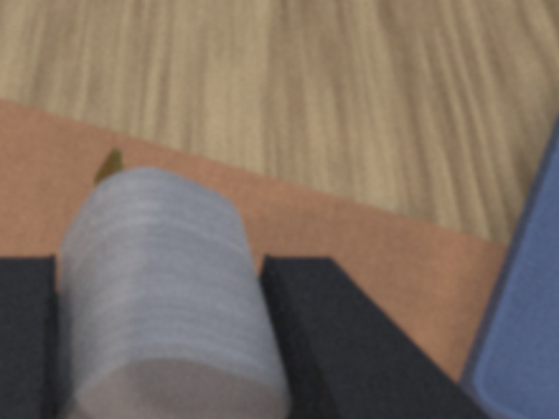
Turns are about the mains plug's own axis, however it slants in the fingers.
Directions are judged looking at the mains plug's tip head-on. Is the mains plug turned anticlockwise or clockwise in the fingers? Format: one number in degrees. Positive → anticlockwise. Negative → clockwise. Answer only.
27
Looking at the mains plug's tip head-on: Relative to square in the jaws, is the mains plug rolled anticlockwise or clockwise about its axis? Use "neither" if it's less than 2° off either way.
anticlockwise
